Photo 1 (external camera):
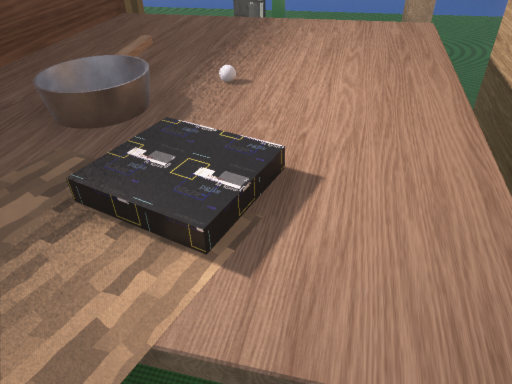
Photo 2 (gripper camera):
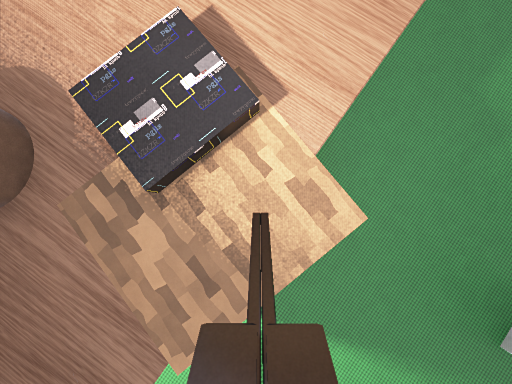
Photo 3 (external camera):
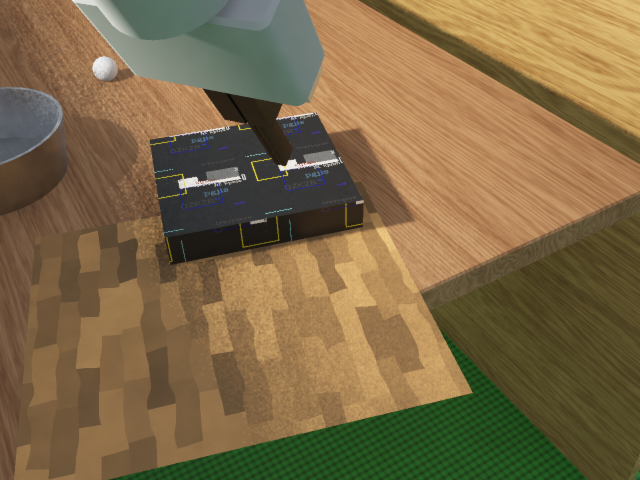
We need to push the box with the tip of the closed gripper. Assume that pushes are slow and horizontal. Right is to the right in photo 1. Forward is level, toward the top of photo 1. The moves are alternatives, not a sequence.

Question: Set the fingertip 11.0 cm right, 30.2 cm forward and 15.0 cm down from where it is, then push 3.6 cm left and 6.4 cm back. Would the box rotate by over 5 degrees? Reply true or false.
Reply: true

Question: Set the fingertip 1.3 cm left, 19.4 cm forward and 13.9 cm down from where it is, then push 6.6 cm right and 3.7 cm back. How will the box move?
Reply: It slides, and turns counterclockwise by about 10° (seen from above).

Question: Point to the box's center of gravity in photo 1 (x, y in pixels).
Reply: (182, 172)
